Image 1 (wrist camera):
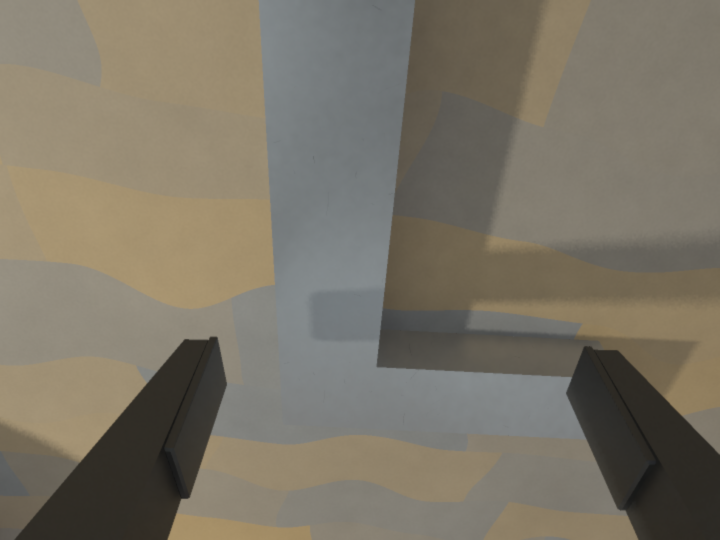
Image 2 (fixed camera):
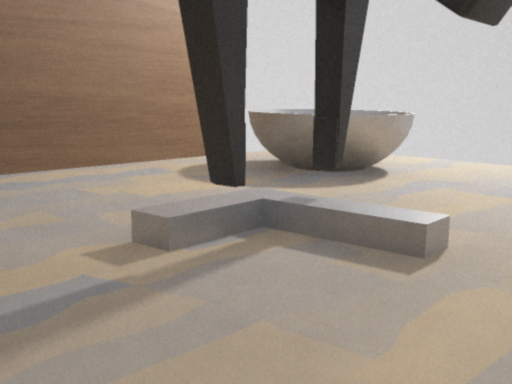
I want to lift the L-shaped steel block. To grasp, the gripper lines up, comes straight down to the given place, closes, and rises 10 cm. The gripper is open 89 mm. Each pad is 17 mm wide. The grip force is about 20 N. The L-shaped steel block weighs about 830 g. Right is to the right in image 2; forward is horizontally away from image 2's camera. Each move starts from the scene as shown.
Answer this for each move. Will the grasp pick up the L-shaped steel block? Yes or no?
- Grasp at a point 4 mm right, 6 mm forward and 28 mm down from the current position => Yes
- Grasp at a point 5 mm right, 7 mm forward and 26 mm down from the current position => Yes
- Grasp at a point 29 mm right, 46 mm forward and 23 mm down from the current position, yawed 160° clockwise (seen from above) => No
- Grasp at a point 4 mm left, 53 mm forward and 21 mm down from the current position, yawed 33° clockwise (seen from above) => No
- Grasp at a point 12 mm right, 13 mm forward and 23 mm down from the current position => Yes
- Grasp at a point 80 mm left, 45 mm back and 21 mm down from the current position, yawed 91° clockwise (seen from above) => No
